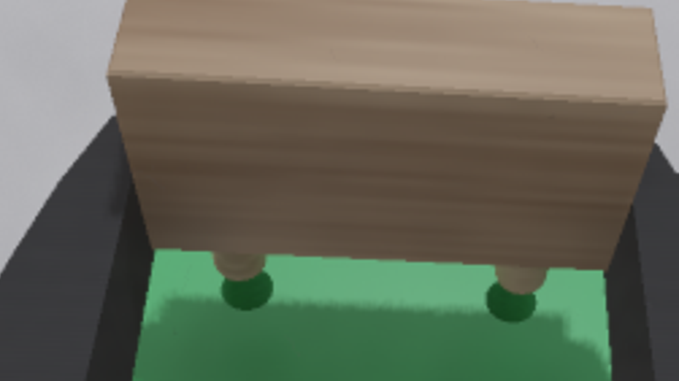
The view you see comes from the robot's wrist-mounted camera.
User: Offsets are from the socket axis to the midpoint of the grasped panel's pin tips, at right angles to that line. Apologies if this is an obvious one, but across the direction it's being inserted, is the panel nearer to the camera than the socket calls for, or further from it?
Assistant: nearer

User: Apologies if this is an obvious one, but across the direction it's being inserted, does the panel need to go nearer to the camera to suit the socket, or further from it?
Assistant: further

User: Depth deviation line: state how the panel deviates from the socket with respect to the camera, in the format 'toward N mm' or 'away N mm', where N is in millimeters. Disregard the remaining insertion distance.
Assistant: toward 1.6 mm
